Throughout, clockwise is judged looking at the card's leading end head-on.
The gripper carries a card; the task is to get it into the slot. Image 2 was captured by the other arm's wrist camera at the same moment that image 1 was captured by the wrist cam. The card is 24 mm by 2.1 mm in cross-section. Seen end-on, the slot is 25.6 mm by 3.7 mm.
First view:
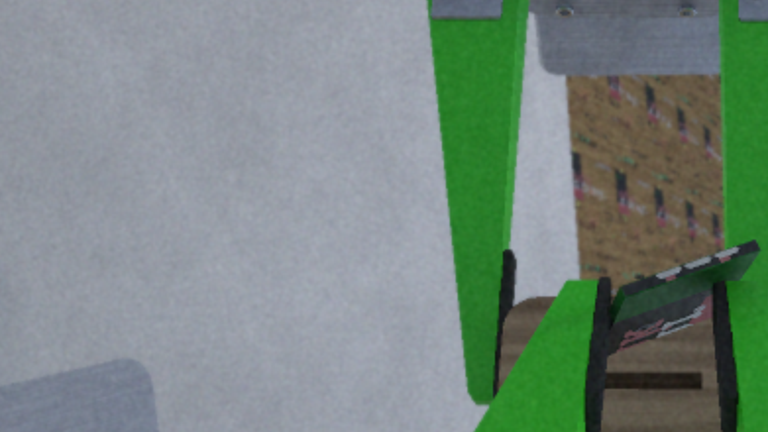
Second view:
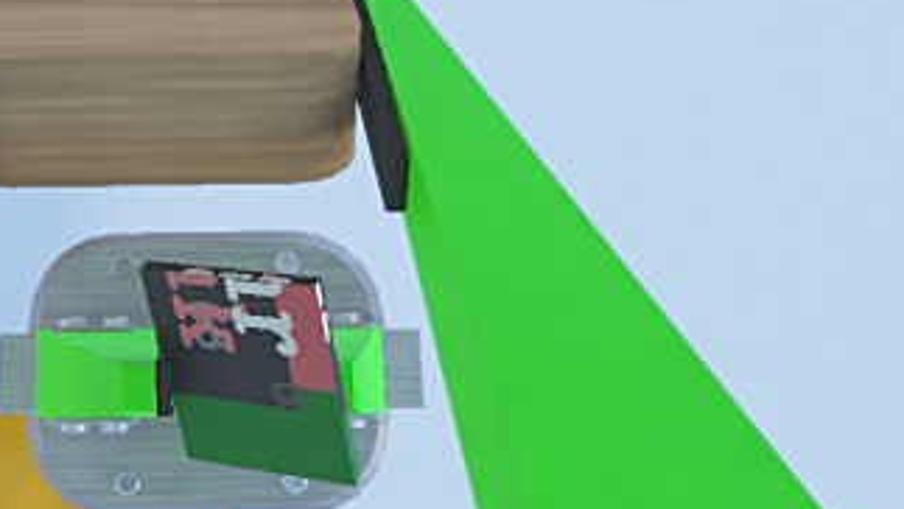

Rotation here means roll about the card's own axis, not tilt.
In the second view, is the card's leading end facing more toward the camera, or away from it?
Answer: Toward
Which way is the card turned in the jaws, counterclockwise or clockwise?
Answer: Clockwise
